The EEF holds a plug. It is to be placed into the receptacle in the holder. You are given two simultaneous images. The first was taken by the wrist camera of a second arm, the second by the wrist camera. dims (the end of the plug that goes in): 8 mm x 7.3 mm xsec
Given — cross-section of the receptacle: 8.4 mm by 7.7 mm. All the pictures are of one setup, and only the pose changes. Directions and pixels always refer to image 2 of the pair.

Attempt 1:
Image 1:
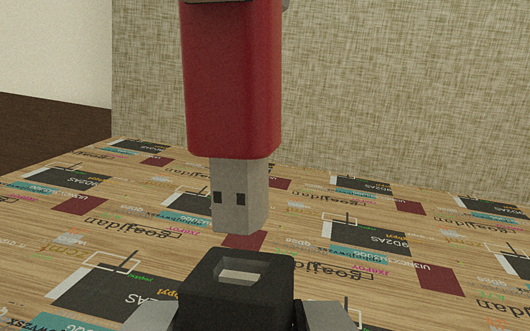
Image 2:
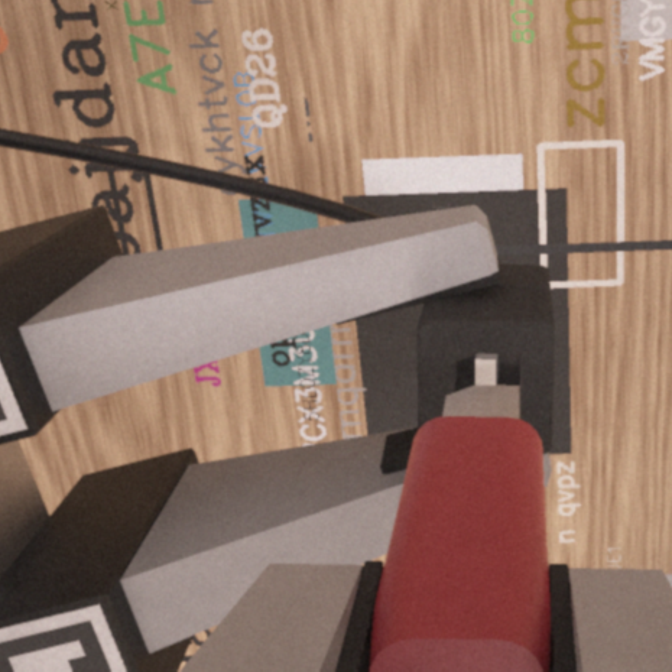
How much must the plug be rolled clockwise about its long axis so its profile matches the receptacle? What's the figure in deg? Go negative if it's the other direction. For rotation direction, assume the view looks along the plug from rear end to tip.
0

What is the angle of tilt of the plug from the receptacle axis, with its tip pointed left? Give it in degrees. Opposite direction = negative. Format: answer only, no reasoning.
0

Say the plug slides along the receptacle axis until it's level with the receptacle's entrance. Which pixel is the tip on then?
(485,389)

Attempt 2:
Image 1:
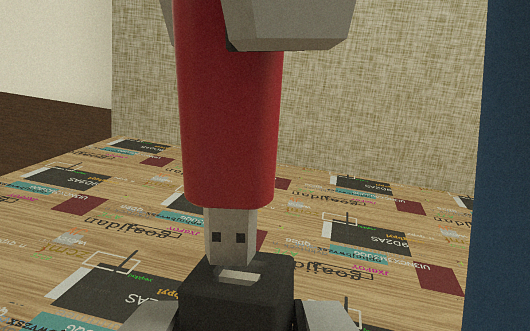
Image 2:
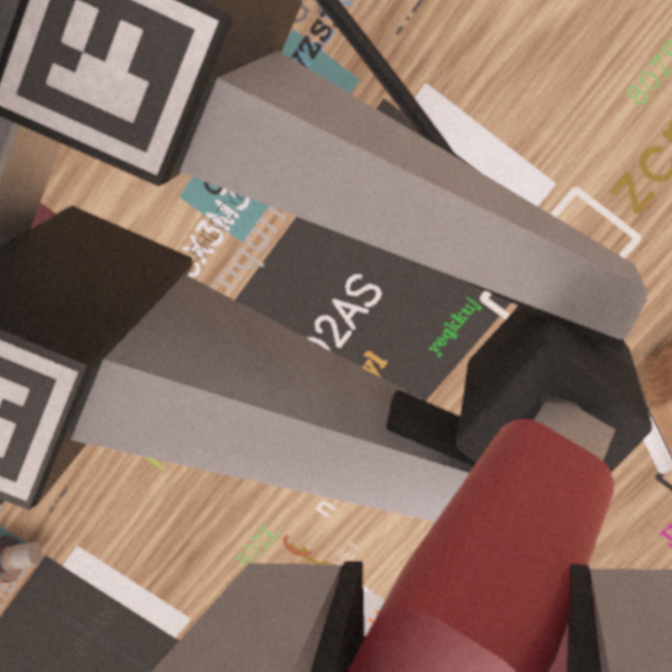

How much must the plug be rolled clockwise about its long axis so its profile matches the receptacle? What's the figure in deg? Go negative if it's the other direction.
14

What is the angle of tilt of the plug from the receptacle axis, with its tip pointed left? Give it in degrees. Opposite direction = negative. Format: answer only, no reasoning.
-13

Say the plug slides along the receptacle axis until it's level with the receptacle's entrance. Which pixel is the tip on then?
(563,427)

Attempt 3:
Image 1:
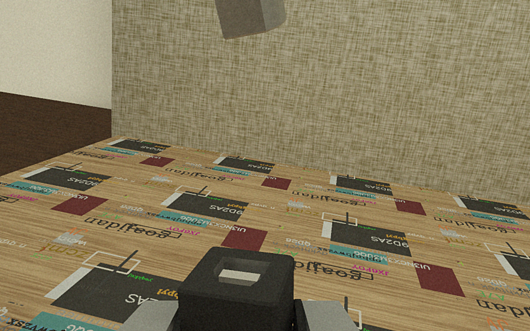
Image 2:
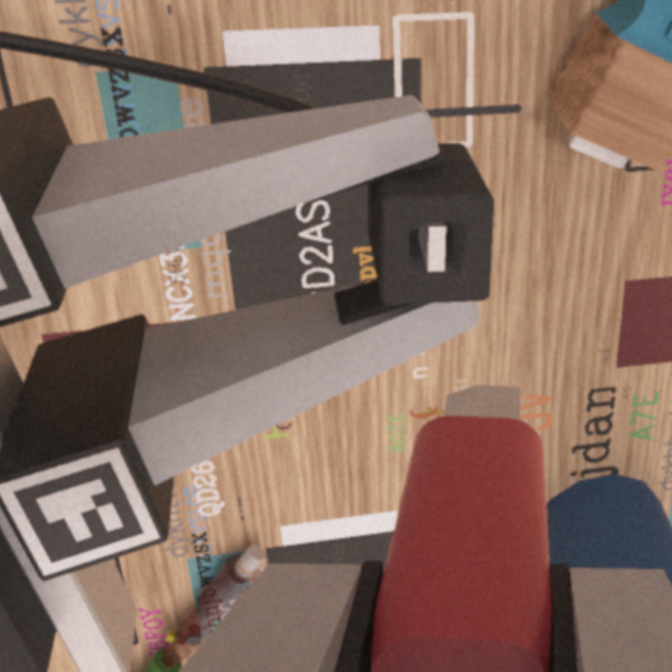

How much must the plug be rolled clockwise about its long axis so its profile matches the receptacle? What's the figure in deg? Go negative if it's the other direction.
0

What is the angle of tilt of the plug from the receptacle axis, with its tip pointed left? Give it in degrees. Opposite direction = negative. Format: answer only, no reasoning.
-9

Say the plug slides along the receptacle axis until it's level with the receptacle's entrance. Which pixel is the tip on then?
(434,271)

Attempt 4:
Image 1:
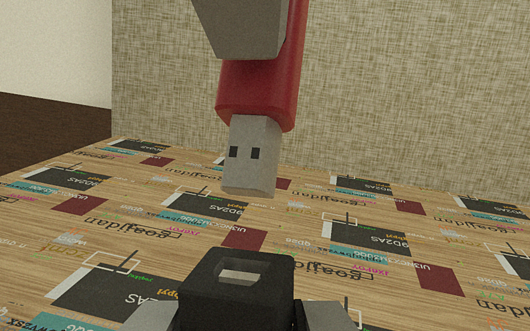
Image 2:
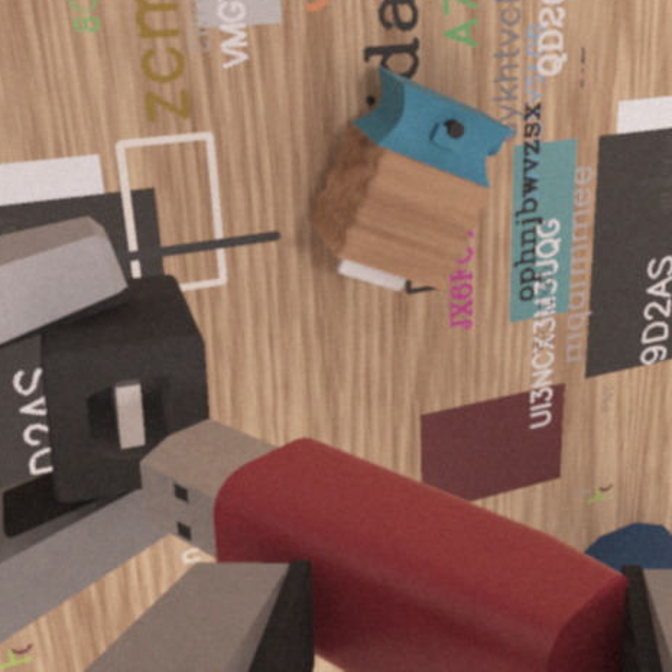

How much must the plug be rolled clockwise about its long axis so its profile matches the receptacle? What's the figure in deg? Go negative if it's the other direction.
1

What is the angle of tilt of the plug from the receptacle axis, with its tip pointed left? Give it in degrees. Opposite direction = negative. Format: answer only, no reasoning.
29

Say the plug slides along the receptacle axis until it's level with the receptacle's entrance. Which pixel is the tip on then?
(162,418)

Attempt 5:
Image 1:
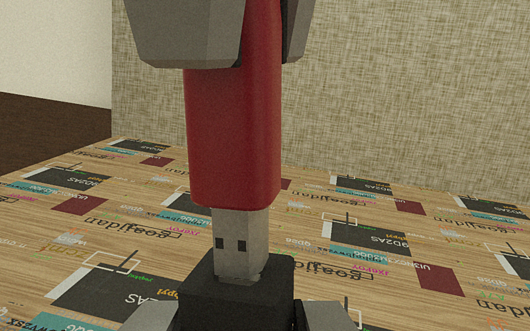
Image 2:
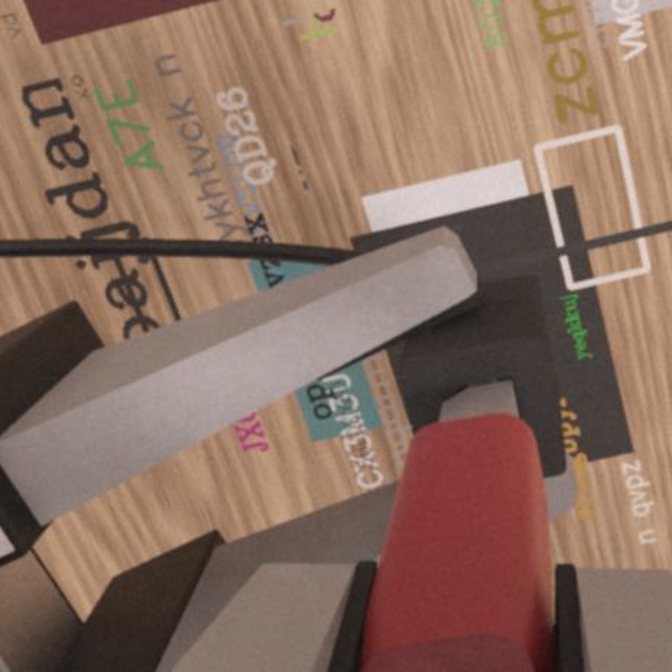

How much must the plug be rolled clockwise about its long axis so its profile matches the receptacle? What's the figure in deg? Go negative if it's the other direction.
0

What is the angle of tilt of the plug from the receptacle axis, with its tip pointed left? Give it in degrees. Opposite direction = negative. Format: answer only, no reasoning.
0

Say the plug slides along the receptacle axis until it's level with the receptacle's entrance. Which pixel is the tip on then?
(483,418)
